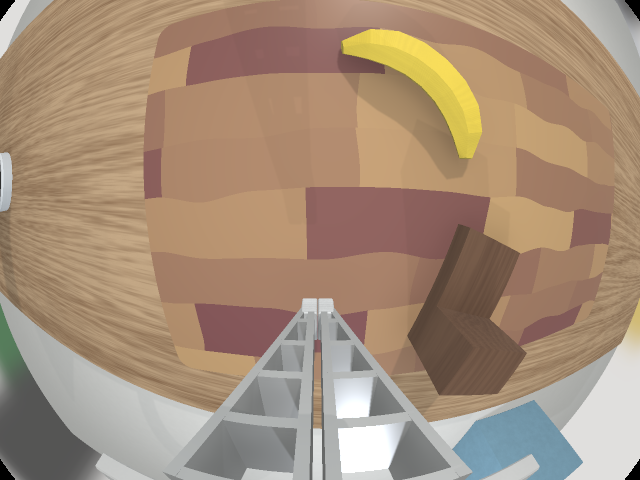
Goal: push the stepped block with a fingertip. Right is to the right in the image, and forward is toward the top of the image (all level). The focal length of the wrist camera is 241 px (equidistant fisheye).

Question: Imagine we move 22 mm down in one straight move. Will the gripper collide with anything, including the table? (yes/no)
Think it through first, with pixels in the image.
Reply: Path of the gripper's tip: (317, 311) to (317, 294)
Height above the table: 28 mm to 6 mm
Nothing is in the way.
Answer: no

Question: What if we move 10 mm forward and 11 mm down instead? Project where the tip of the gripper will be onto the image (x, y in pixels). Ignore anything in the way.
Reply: (317, 286)

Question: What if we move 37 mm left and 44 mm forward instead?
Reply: (243, 232)
